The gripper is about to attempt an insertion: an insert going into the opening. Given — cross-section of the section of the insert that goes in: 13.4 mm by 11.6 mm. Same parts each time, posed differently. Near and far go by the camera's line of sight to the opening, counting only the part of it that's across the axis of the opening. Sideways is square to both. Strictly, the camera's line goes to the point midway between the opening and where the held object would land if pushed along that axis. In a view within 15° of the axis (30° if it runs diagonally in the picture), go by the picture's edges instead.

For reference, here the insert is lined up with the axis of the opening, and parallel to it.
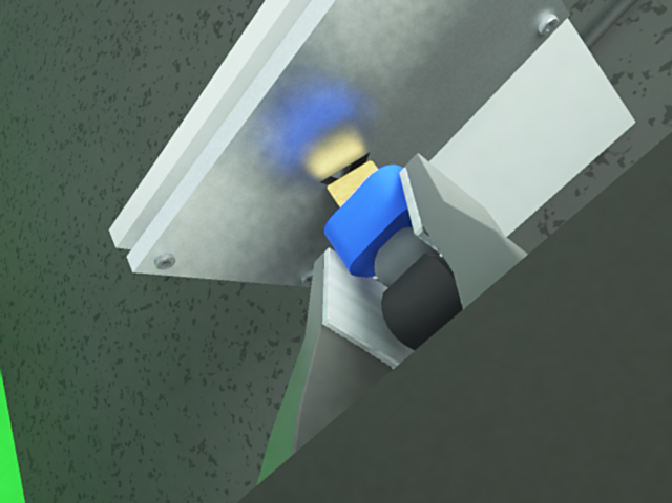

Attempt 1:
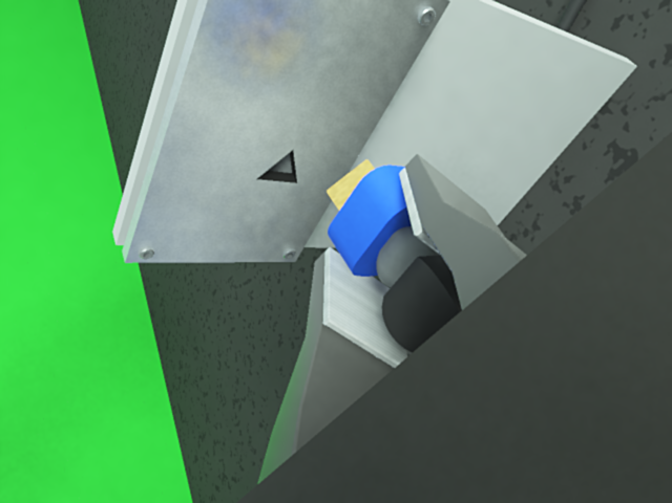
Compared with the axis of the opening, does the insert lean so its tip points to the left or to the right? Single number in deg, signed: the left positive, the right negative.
+4.0

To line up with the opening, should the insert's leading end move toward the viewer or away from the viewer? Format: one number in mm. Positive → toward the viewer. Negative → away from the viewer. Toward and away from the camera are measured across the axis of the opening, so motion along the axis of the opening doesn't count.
-15.9

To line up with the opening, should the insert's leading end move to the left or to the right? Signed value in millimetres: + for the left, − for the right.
+16.1

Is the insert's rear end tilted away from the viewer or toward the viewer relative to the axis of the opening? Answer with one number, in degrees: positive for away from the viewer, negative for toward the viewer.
+5.0

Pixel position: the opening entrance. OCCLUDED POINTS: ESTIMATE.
[282, 171]

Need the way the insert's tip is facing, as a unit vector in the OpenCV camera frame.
[-0.47, -0.74, 0.47]

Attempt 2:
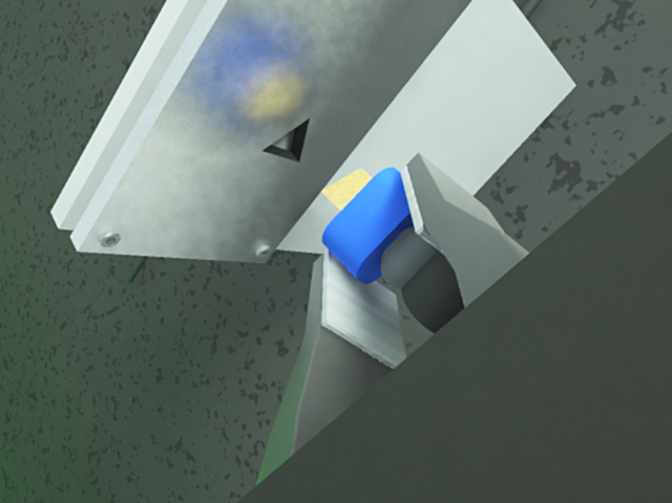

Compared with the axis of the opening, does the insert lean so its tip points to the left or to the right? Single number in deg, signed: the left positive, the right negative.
+5.9

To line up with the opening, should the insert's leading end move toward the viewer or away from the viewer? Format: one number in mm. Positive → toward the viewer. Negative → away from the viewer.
+5.4

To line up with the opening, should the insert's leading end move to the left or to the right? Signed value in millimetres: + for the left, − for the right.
+2.4

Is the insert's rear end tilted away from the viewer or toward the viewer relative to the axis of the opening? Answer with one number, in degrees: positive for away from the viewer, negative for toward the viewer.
+2.8

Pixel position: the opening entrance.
[290, 144]

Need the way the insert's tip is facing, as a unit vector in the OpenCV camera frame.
[-0.64, -0.65, 0.41]

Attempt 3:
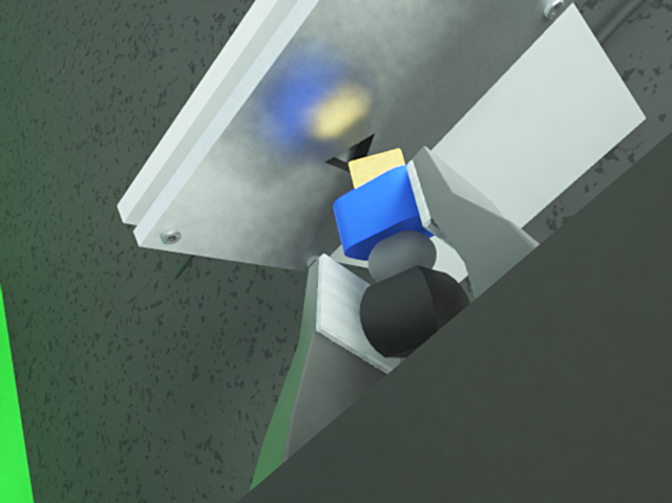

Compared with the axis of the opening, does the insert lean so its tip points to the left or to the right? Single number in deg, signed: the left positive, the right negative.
-18.5

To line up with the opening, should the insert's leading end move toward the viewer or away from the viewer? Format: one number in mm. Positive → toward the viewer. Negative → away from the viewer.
-1.6

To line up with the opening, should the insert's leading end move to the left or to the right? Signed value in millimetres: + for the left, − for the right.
+4.0

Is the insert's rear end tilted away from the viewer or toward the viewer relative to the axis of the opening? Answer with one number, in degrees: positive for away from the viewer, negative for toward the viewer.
+5.8

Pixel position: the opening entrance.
[353, 157]

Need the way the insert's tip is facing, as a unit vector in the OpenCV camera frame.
[-0.21, -0.92, 0.35]
